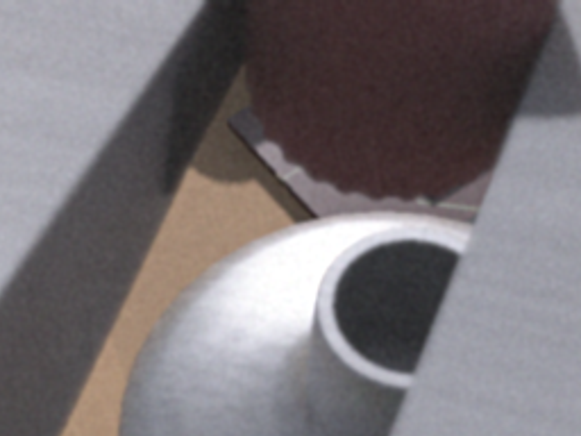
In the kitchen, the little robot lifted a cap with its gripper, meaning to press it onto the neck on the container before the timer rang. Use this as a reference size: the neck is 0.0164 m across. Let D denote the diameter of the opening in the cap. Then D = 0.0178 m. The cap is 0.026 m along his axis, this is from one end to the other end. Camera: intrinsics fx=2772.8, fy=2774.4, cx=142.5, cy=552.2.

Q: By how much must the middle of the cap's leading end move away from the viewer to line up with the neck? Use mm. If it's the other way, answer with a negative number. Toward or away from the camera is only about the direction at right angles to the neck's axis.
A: -1.2

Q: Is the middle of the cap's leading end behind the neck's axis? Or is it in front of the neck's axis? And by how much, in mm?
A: behind, 1.2 mm

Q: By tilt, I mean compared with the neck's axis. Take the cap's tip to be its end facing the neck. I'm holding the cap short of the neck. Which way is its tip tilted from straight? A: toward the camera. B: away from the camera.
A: B

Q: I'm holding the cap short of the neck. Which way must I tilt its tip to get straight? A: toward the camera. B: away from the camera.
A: A

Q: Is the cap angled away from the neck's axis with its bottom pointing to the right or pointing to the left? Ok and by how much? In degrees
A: right, 0.6°

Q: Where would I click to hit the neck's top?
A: (413, 306)

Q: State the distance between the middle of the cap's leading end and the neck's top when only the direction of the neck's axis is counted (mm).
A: 28.3 mm

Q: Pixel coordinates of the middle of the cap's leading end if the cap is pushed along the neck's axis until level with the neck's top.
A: (365, 287)

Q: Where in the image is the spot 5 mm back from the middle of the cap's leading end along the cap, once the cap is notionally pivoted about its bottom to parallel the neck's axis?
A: (397, 29)

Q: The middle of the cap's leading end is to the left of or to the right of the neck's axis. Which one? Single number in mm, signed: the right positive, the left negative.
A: -4.1

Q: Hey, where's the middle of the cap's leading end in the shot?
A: (392, 73)
